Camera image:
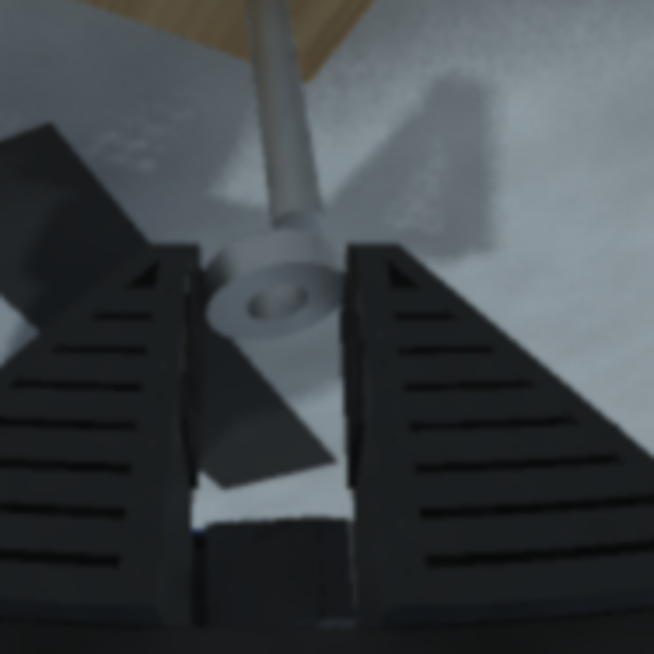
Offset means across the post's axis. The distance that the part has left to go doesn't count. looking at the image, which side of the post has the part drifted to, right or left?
left

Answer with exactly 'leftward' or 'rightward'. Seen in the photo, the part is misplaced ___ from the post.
leftward

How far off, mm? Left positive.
4.0 mm

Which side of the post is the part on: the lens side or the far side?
the lens side

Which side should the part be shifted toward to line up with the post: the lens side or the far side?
the far side

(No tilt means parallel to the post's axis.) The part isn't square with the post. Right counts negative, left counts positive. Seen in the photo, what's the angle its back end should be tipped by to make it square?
6°

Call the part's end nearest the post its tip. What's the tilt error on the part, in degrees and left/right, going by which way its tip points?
6° left

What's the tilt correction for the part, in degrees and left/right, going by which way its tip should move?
6° right

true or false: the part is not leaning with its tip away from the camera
true

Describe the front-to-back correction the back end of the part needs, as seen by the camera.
Leaning toward the camera
